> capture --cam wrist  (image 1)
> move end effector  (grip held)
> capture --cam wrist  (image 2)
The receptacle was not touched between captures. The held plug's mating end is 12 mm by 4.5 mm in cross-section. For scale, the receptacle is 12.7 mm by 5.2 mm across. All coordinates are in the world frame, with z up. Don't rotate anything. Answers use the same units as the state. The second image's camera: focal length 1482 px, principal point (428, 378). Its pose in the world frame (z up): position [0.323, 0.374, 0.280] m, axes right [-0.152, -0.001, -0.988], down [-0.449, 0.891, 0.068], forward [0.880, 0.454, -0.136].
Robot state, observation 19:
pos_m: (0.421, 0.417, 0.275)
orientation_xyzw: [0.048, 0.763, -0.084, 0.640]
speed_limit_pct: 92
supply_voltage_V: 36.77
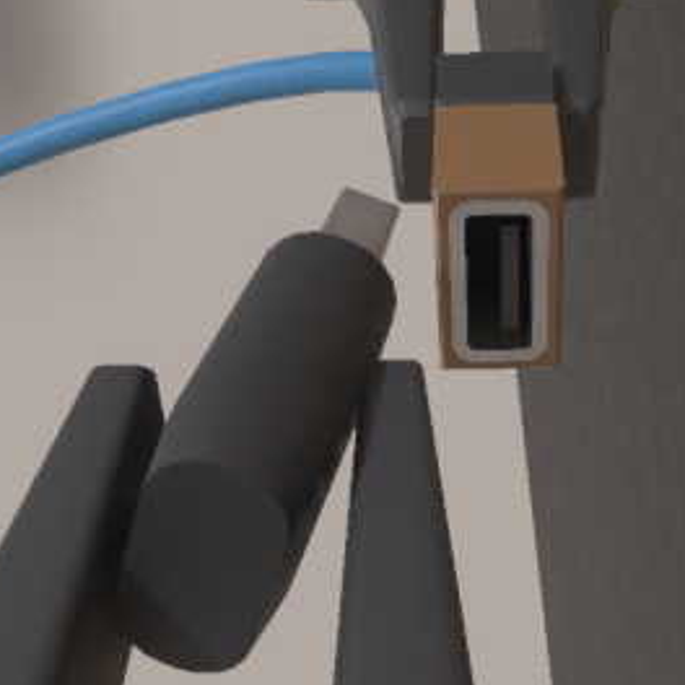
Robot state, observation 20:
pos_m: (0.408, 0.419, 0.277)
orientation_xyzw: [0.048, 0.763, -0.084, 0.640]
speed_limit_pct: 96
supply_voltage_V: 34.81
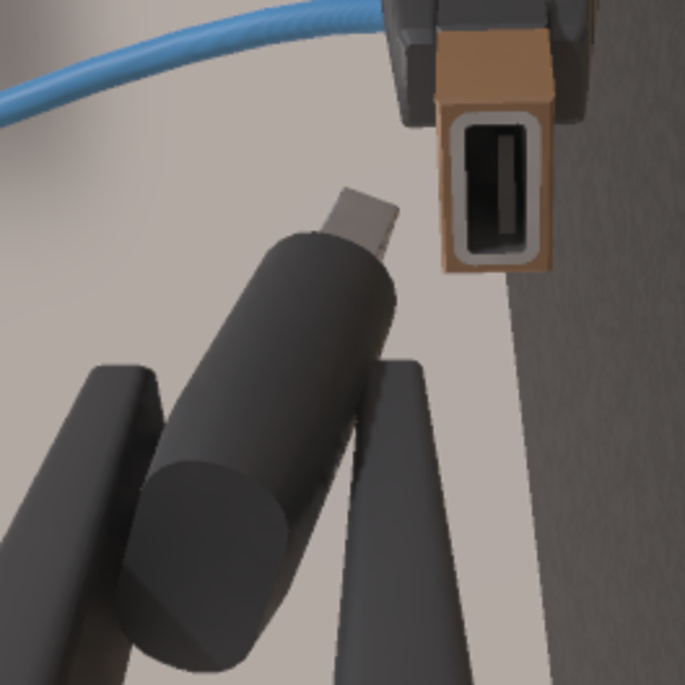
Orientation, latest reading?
[0.048, 0.763, -0.084, 0.640]

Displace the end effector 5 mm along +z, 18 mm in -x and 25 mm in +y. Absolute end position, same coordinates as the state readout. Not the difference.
(0.390, 0.444, 0.282)

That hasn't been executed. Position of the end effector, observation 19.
(0.421, 0.417, 0.275)
